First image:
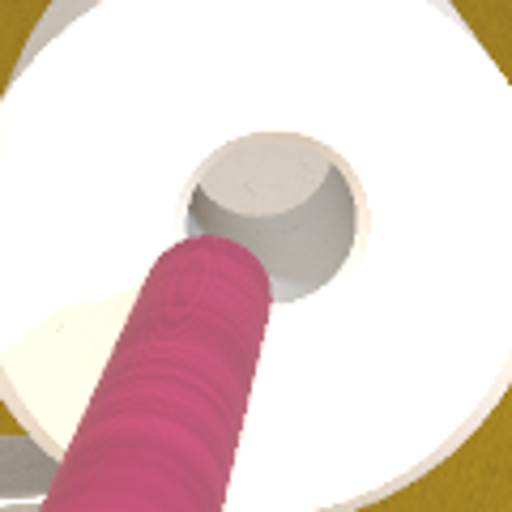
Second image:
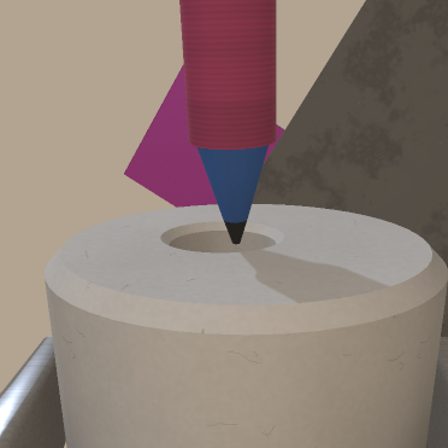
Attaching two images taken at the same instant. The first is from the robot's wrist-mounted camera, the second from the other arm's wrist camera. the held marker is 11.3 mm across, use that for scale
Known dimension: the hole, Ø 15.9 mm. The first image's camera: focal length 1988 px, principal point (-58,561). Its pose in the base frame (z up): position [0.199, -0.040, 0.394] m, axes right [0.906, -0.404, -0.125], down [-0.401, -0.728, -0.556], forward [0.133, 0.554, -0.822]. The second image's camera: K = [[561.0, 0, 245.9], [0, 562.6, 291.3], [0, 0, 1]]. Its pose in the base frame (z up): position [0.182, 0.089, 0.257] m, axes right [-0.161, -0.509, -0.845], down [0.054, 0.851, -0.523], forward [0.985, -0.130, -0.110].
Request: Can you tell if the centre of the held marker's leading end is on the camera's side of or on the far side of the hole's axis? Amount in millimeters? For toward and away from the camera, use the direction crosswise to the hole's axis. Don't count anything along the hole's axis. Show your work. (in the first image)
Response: The first image: leading end at (221,256), hole at (271,227)
The second image: leading end at (236,242), hole at (222,235)
Let g be the gap along the axis, d the offset away from the first image's camera, and s the offset to the right in the first image
s ≈ -4.8 mm
In the first image it looks 2.0 mm out along the axis: 0.26 g + 0.96 d + 0.05 s = 2.0
In the second image it looks -1.0 mm out along the axis: 0.97 g - 0.02 d + 0.25 s = -1.0
Solving: g = 0.3 mm, d = 2.3 mm
Answer: Far side, 2.3 mm
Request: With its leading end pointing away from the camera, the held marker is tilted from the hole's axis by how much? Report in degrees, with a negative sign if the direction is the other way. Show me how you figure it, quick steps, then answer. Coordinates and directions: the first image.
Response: Leading end at (221,256)
50 mm back along its center line: (158,439)
If it were straight, that would be at (227,448)
The difference has a component of 13.8 px towards the camera
At about 13.12 px/mm, that's 13.8 / 13.12 = 1.1 mm
Its tail end leans asin(1.1 / 50) = 1° that way, so its leading end points away from the camera
Answer: +1
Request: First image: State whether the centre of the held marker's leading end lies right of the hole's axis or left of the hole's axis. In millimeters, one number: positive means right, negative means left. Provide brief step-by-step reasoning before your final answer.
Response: Leading end at (221,256), hole at (271,227)
Gap along the axis ≈ 0.2 mm
Pushed straight in, it lands at (221,256)
Its miss has a component of 51.7 px left
Scale that way ≈ 10.83 px/mm
Offset = 51.7 / 10.83 = 4.8 mm
Answer: -4.8
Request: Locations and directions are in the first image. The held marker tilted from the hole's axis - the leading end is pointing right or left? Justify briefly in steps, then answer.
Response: Leading end at (221,256)
50 mm back along its center line: (158,439)
If it were straight, that would be at (227,448)
The difference has a component of 68.7 px left
At about 14.13 px/mm, that's 68.7 / 14.13 = 4.9 mm
Its tail end leans asin(4.9 / 50) = 6° that way, so its leading end points right
Answer: Right
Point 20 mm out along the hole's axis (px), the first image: (278,289)
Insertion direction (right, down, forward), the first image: [0.12, -0.41, 0.90]
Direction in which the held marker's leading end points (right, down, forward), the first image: [0.22, -0.40, 0.89]
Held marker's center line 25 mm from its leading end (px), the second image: (229,47)
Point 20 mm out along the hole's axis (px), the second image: (220,91)
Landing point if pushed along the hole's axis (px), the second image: (236,244)
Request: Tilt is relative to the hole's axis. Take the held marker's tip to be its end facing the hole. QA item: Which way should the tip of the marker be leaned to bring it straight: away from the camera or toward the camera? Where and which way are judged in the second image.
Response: The tip should be leaned 5° toward the camera.
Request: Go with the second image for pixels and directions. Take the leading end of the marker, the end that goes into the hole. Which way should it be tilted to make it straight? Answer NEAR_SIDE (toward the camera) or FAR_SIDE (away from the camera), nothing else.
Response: NEAR_SIDE
